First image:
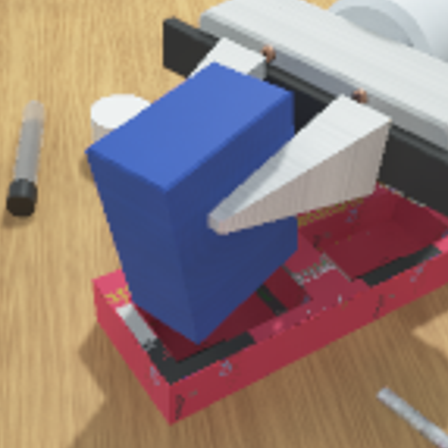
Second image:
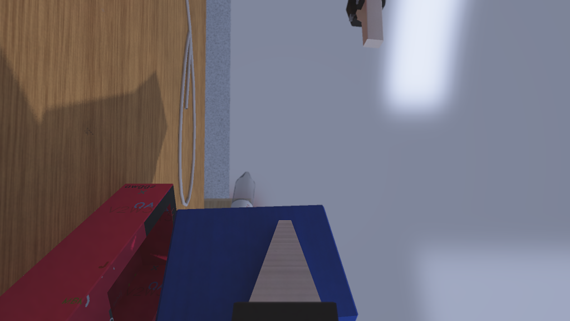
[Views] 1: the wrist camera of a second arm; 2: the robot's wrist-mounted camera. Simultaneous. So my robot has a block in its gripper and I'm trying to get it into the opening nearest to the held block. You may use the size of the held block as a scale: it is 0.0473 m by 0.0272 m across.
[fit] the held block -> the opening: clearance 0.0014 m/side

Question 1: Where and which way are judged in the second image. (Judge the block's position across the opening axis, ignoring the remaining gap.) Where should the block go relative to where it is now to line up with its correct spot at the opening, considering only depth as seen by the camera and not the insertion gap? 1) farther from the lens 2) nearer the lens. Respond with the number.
2
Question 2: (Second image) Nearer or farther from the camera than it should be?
farther
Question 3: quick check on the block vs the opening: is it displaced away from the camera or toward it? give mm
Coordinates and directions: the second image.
away from the camera, 2.4 mm
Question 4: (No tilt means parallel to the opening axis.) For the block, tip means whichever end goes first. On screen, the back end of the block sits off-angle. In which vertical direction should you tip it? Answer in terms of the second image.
Down
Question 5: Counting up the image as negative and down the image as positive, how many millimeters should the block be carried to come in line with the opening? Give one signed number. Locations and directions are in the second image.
-3.2 mm
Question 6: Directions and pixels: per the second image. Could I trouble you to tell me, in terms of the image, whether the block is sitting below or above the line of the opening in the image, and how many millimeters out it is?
Below, 3.2 mm
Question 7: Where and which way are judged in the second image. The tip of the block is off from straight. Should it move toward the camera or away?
away
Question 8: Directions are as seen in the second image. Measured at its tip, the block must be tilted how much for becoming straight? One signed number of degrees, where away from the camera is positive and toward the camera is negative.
+8.1°
